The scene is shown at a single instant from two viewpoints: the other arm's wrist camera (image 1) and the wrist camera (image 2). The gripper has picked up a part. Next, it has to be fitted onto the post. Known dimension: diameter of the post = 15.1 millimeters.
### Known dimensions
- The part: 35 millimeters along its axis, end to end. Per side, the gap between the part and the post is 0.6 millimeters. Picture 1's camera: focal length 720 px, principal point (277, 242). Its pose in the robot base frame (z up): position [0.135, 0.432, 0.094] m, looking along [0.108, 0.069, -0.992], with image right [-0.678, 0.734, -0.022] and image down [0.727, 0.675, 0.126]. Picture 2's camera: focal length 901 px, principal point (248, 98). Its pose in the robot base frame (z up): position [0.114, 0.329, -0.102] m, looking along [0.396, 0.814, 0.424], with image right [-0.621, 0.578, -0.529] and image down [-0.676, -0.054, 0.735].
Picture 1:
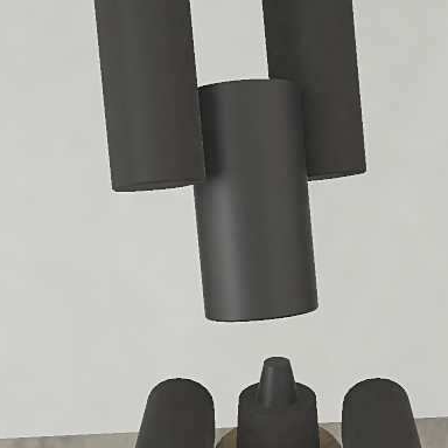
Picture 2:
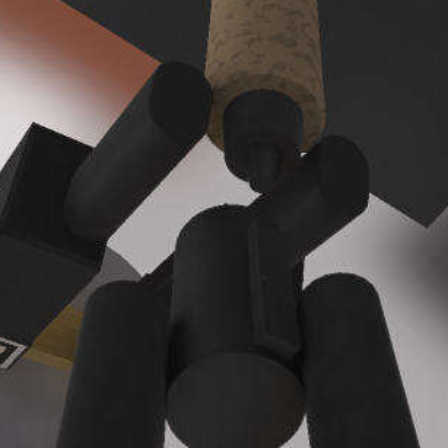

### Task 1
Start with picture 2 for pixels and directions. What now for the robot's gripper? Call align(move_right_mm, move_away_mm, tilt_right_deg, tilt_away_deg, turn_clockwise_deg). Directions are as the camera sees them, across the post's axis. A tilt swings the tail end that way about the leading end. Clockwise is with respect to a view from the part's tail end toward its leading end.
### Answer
align(5.0, -4.2, -3, 14, 0)
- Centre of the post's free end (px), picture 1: (276, 362)
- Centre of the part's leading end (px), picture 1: (262, 312)
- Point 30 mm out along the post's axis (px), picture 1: (274, 190)
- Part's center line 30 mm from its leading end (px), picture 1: (245, 125)
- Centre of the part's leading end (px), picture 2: (230, 250)
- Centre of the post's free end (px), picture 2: (262, 184)
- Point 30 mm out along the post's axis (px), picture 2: (260, 329)
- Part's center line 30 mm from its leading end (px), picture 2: (234, 378)
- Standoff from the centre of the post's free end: 11.4 mm
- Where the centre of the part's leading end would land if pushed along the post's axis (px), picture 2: (232, 200)
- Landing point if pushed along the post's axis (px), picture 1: (263, 378)
